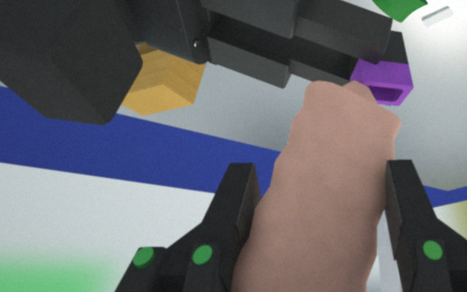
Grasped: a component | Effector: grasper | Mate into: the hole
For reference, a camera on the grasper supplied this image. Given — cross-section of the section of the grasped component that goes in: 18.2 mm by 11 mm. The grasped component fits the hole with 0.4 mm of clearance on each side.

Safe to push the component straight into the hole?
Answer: No. Swing the component's back end 18 deg right, pivoting on its leading end. Twist it 11 deg counterclockwise, as seen from its back end. Shift the component 9.8 mm right and 11.1 mm away from the camera. Then slide it straight in.
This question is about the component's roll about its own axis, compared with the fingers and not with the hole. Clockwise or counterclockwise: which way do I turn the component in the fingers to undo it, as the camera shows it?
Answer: counterclockwise
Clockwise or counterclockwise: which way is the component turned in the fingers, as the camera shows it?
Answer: clockwise
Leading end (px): (359, 86)
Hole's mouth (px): (381, 94)
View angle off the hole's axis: 58 deg
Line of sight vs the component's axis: 58 deg
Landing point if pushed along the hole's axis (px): (359, 83)
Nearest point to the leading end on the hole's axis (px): (381, 96)
